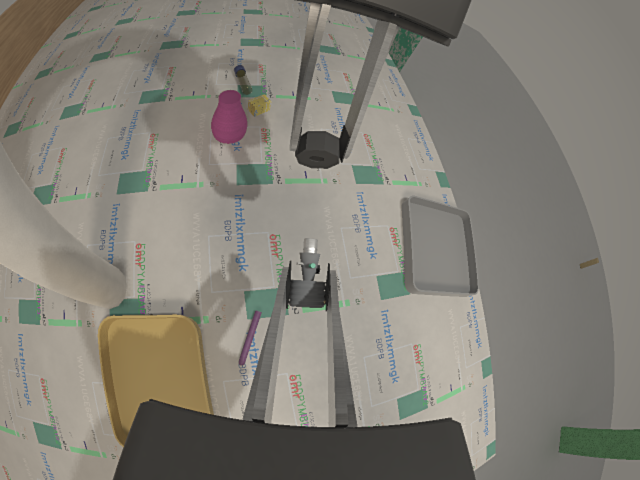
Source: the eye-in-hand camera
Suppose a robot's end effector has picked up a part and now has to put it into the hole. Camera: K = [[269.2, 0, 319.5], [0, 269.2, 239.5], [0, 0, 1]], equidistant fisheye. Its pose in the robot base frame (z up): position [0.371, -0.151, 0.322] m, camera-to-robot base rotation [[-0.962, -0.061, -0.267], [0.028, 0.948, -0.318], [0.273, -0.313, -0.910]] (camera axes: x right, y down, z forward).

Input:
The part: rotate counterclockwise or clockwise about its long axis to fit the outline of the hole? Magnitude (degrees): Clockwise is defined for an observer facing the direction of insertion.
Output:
Can't tell exactly from this view: somewhere between 20° clockwise and 13° counterclockwise. A closer look or another angle would help.
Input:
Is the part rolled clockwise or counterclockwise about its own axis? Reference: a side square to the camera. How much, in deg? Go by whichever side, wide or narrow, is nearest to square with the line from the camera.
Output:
Unclear from this view: probably between 42° clockwise and 9° clockwise. A closer look or another angle would help.
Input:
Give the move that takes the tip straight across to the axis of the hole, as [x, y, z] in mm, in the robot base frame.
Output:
[-0.1, 0.0, 0.1]
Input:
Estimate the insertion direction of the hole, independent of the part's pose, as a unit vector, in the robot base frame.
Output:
[-0.04, -0.98, 0.18]
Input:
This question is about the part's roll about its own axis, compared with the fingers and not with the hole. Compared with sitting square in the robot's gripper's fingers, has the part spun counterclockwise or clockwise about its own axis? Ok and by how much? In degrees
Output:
Hard to tell from this view: somewhere between 30° clockwise and 3° counterclockwise. I'd look again from closer, or from another side.
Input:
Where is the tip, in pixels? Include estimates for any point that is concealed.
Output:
(310, 239)
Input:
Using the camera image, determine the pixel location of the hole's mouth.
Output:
(316, 159)
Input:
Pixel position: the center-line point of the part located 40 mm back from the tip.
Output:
(307, 297)
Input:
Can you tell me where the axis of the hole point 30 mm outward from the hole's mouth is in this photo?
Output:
(314, 196)
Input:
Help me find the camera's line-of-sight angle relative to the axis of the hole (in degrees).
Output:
63°
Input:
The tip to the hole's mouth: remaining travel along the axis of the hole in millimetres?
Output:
60.8 mm
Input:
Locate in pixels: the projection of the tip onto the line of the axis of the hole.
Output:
(311, 239)
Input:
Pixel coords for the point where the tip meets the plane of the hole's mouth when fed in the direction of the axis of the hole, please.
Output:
(316, 159)
